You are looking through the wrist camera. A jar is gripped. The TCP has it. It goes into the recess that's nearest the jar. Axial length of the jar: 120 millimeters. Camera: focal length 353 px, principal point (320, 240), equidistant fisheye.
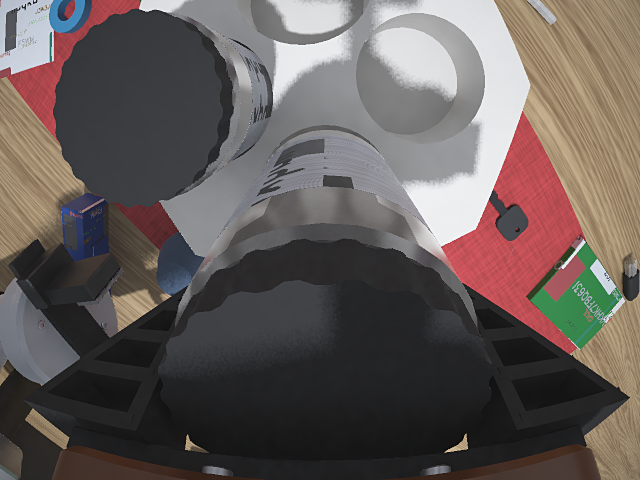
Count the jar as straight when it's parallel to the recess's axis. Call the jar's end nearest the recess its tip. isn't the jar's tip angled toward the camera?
yes
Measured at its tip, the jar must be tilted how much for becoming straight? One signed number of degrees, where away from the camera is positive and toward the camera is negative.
+3°
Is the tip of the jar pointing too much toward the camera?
Yes
